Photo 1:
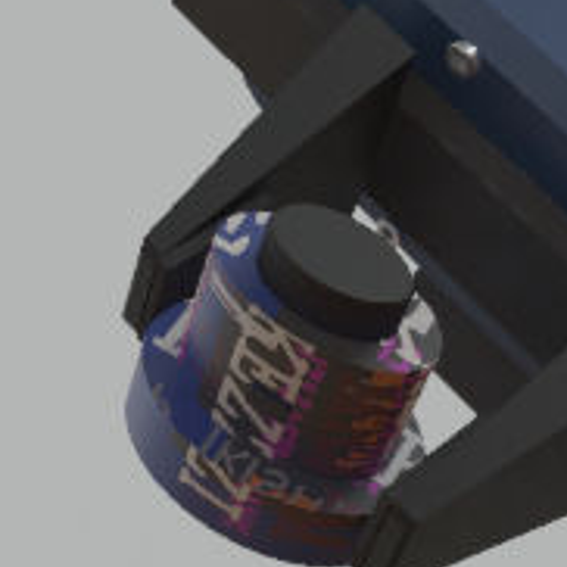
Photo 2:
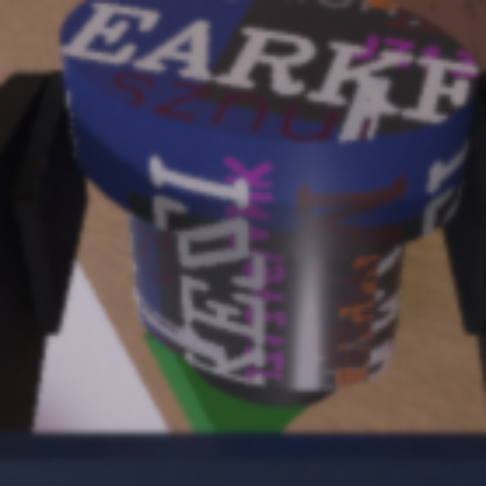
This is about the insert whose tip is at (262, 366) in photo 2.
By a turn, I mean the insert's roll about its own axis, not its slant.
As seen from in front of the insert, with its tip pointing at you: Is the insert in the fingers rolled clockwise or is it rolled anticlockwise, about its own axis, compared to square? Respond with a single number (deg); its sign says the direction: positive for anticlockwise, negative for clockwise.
17

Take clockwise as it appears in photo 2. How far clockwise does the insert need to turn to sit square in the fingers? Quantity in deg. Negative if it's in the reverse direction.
-17
